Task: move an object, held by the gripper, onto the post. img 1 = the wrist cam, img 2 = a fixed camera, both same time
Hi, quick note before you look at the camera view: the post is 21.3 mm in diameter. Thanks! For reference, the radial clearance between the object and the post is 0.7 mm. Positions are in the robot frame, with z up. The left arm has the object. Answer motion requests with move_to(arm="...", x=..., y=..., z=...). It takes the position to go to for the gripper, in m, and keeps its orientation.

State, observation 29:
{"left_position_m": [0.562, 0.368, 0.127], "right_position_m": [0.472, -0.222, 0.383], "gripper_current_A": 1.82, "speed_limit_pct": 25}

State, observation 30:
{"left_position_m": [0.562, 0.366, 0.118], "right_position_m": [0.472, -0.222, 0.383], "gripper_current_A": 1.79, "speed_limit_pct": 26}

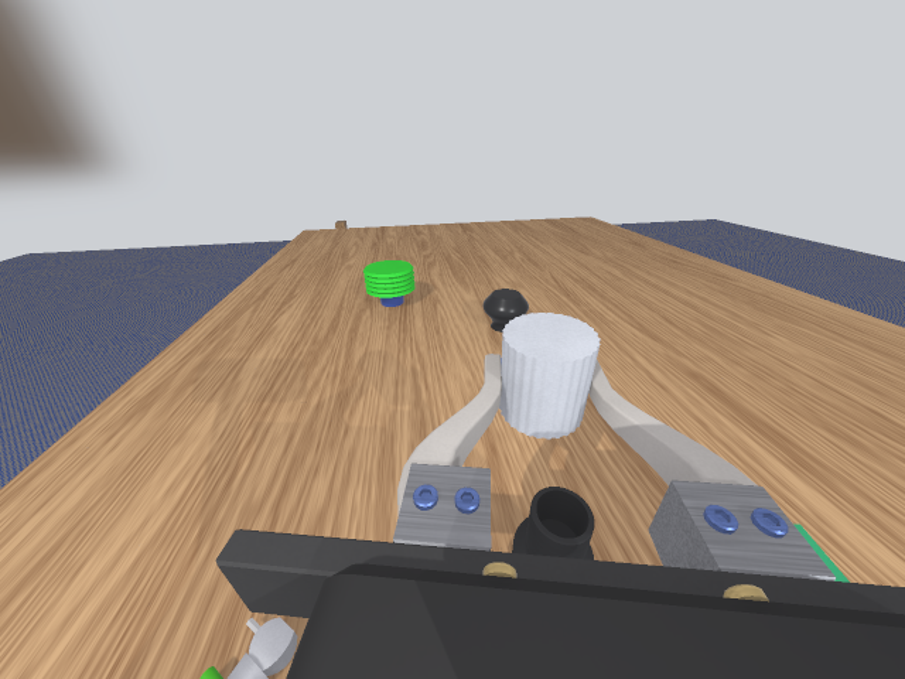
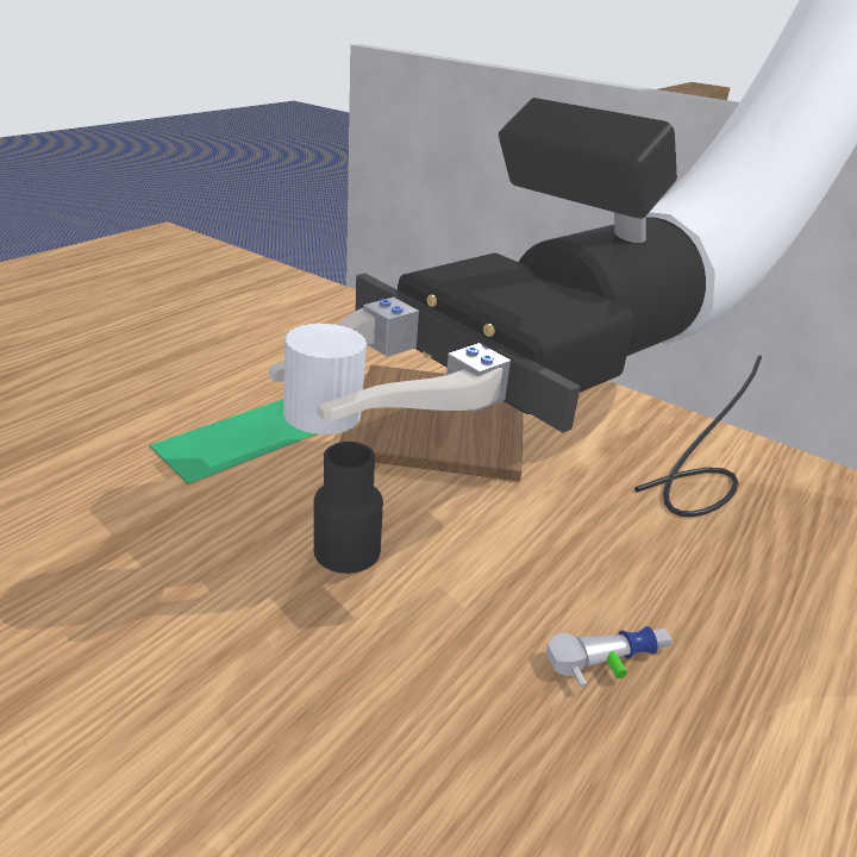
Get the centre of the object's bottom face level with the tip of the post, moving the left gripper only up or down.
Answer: move_to(arm="left", x=0.562, y=0.366, z=0.087)
